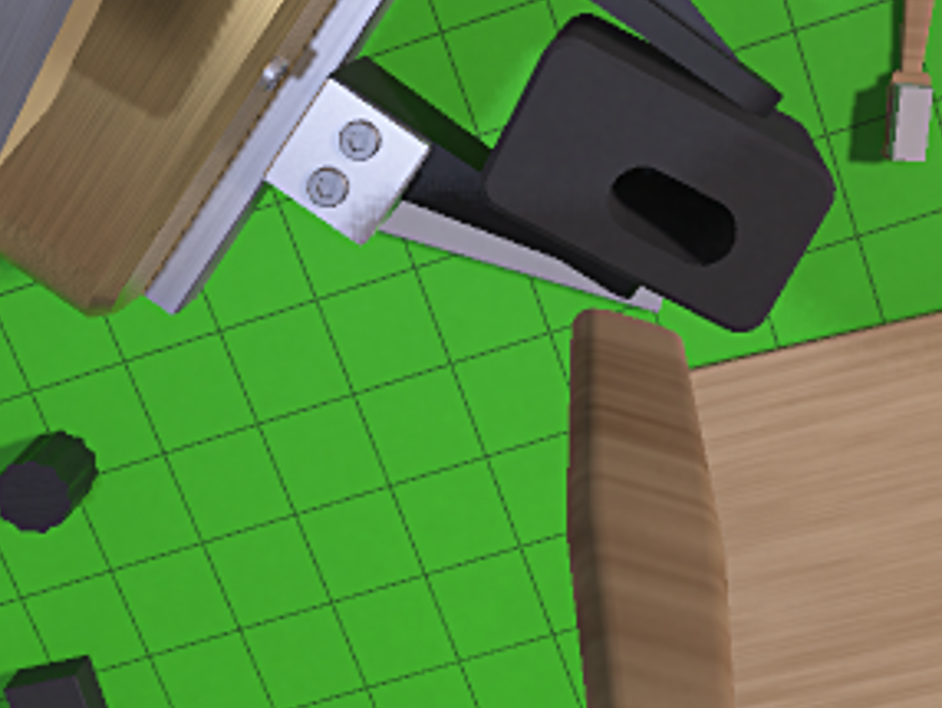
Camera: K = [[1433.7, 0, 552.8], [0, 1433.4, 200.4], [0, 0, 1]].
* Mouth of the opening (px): x=672, y=216
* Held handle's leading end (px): x=626, y=328
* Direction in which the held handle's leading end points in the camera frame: [0.02, -0.24, 0.97]
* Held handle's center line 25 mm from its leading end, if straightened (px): x=618, y=401
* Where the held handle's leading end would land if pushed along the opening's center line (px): x=630, y=291
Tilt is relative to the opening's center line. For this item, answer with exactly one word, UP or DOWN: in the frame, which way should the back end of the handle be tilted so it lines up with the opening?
UP
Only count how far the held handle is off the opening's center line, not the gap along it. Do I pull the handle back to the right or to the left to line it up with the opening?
right
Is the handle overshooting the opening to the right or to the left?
left
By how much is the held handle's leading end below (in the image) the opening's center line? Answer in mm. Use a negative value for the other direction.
10.1
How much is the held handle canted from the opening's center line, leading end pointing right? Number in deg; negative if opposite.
-3.6
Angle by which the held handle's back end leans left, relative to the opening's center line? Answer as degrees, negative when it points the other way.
-3.6
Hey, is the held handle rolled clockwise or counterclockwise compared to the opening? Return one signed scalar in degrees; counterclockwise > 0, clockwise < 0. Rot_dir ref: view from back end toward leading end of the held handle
10.3
